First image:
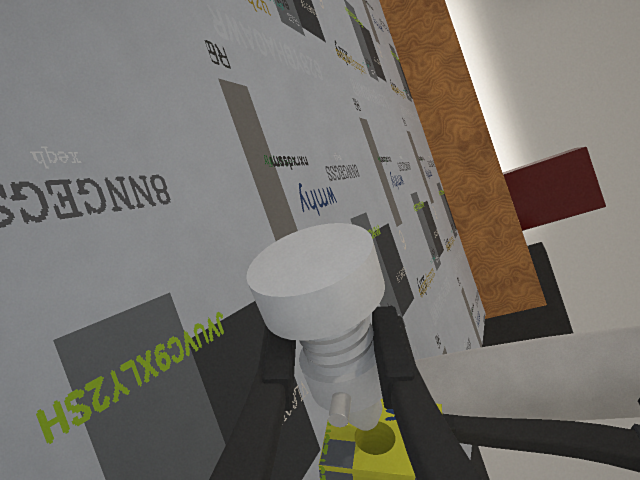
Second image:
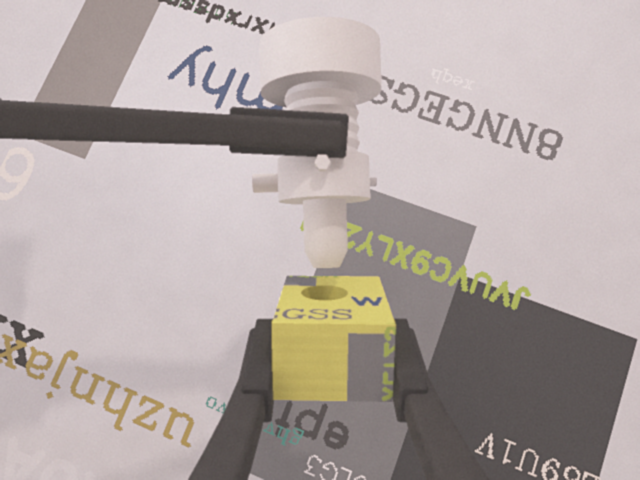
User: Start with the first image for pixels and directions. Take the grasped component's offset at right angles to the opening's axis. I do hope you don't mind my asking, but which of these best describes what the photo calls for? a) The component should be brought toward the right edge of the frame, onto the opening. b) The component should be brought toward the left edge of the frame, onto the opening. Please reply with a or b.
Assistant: a

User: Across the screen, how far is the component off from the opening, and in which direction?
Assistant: 2.0 mm to the left

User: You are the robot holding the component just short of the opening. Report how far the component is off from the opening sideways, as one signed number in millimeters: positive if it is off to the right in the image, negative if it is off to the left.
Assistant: -2.0 mm

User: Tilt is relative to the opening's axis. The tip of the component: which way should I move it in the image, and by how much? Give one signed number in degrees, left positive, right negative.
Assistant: 13°
